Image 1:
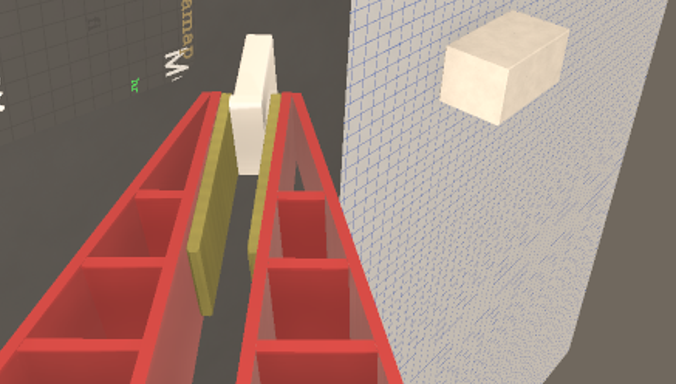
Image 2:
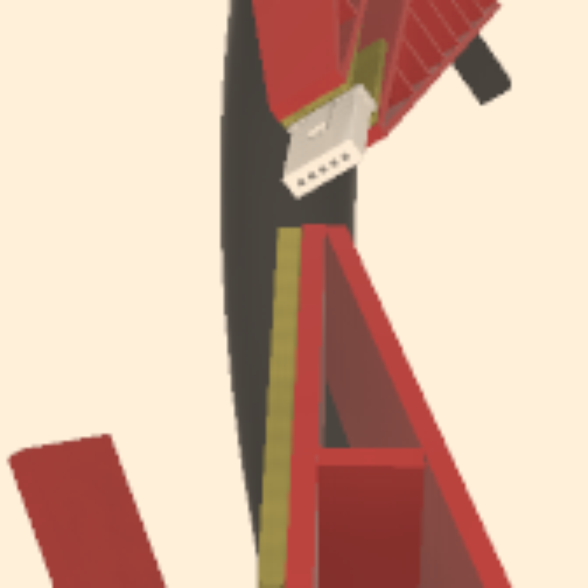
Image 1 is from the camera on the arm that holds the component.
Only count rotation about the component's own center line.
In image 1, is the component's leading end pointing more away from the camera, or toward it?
Away
